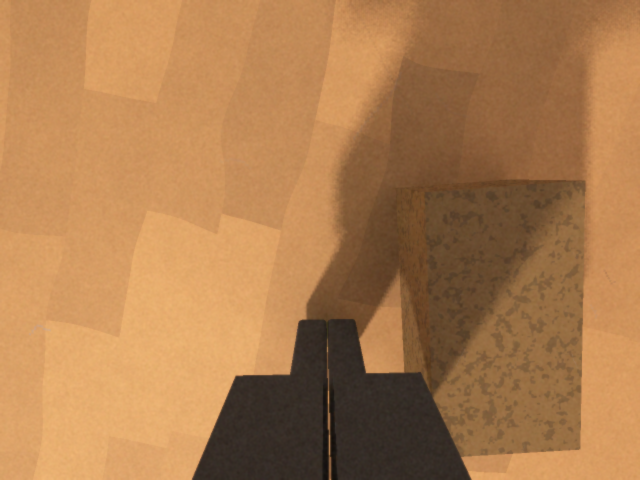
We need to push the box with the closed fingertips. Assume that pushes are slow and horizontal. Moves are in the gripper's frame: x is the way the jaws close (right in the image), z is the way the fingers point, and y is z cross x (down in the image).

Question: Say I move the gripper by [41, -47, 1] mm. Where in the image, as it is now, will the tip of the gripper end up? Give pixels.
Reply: [457, 189]

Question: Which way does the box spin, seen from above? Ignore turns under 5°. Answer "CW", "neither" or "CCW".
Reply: CW
